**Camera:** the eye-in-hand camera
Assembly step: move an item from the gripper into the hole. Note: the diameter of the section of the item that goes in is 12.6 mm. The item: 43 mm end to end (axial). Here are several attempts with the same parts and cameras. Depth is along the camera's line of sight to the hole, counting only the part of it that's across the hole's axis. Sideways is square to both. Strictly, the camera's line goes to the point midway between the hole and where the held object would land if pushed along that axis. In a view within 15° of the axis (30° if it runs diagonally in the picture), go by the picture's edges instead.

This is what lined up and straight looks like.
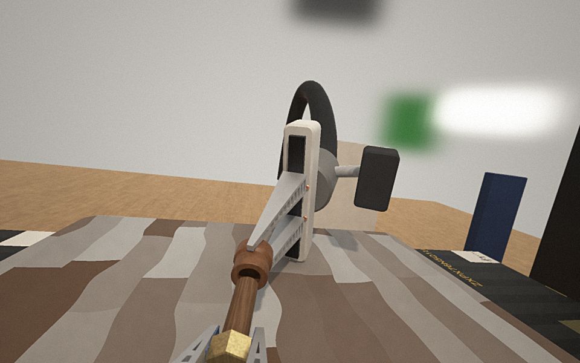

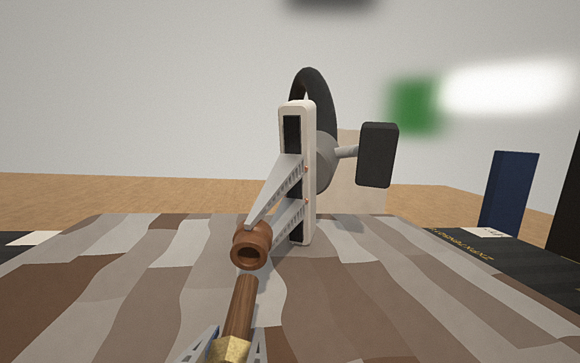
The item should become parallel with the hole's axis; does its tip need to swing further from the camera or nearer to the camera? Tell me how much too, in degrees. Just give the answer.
7.4° further
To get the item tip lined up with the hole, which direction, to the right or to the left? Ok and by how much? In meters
0.0030 m left

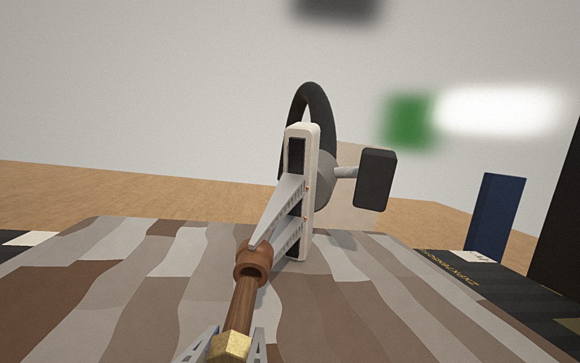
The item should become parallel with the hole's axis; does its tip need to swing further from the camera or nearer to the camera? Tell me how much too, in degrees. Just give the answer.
0.0°
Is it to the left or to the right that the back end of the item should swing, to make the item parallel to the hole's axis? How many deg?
0.0°
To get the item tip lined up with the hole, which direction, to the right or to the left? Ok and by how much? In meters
0.0006 m right

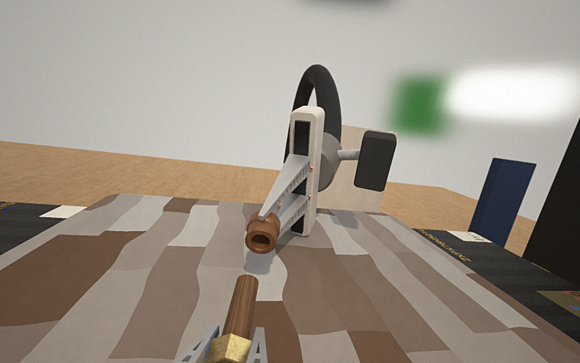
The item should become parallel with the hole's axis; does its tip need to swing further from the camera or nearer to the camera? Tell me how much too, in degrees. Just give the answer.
2.0° further
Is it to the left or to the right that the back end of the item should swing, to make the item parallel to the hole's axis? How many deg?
1.2° left
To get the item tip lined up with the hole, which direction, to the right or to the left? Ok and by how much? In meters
0.0016 m right

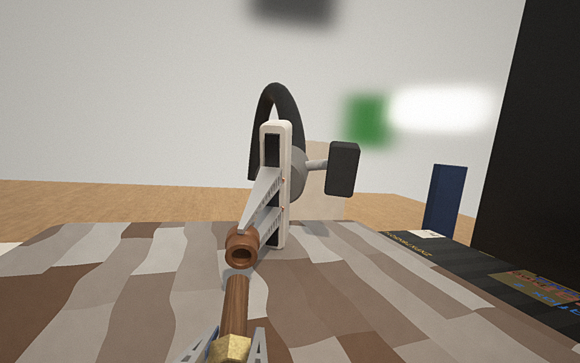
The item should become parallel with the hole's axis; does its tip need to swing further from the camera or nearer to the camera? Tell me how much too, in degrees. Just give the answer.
7.3° further
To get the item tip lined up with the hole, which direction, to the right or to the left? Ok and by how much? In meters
0.0005 m right

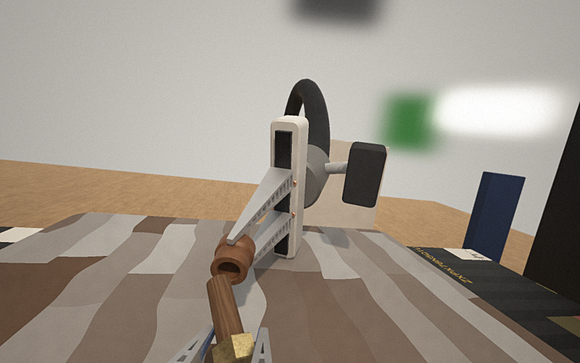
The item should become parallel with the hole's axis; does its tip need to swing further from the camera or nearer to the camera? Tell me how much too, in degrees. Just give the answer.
2.4° further
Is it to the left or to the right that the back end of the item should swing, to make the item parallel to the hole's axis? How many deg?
29.0° left
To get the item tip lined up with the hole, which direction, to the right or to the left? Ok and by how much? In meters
0.0035 m right

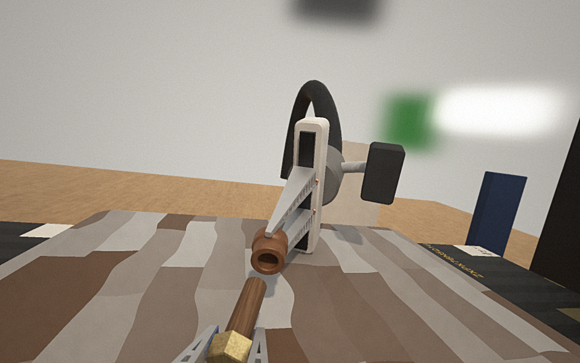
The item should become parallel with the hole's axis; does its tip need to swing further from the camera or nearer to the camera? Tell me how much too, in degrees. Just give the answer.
2.4° further
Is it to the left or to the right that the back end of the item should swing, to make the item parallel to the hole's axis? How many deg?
7.5° right
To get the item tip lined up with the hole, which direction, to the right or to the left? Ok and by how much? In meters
0.0044 m right

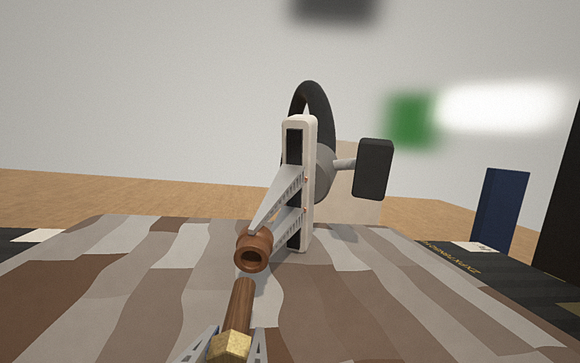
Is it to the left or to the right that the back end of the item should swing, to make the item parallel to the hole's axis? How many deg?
2.1° left
